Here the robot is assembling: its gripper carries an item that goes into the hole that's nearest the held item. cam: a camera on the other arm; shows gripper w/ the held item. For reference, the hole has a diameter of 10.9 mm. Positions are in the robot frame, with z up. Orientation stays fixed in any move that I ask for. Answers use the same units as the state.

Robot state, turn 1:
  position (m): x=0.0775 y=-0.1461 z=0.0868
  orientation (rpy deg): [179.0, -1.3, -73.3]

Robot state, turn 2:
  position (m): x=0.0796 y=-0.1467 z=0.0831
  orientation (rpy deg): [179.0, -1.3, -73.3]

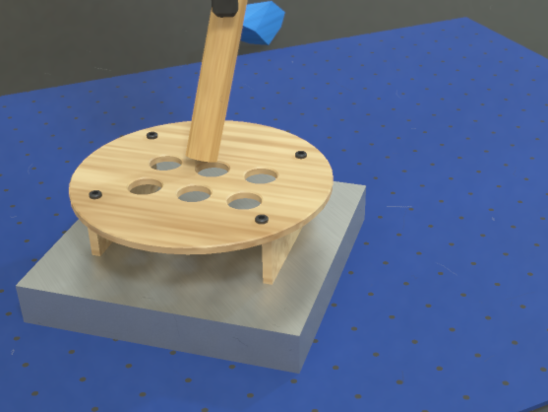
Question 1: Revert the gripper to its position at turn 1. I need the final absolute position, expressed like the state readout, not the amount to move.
x=0.0775 y=-0.1461 z=0.0868
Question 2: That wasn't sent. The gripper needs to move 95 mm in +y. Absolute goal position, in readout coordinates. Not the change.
x=0.0796 y=-0.0517 z=0.0831
